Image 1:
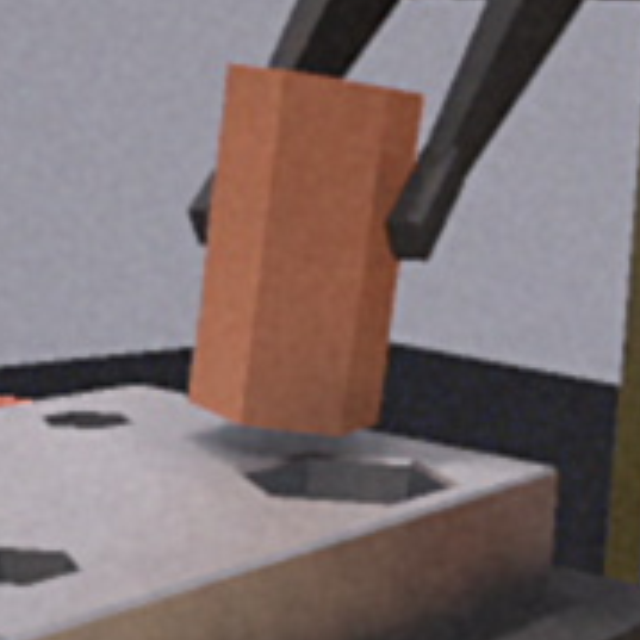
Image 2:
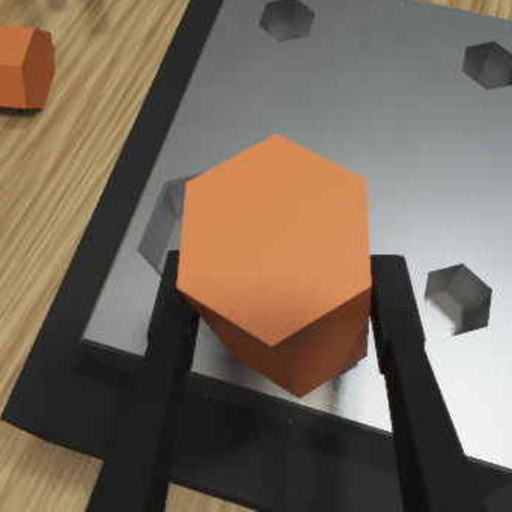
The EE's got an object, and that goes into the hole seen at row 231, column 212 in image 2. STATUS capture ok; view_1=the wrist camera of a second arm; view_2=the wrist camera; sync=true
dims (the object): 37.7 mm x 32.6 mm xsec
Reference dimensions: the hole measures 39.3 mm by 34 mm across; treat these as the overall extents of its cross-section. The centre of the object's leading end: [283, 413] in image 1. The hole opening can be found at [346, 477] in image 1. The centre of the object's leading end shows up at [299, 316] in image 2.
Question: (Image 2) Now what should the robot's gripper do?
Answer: Swing the object's top 6° to the right, pivoting on its lower end. Roll it 15° clockwise, as seen from its top. Shift the object 21 mm to the left and 26 mm further from the camera. Then push it straight in.
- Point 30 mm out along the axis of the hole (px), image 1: [352, 311]
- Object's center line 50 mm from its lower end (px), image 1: [316, 158]
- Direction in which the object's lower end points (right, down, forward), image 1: [-0.15, 0.96, 0.24]
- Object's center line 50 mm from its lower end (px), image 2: [281, 256]
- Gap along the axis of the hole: 5 mm
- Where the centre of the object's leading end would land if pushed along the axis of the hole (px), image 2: [299, 321]
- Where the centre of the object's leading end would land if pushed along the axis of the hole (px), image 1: [282, 438]
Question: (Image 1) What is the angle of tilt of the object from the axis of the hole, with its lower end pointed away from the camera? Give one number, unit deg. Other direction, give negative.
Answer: 0
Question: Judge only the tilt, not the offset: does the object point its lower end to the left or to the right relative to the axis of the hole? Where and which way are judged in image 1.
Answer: Left
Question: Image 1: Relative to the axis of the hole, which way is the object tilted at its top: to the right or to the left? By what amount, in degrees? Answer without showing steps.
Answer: Right, 6°
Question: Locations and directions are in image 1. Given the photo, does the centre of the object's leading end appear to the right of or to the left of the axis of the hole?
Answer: Left
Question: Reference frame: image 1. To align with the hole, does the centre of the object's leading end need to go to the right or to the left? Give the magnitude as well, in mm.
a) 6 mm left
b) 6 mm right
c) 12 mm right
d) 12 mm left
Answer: c
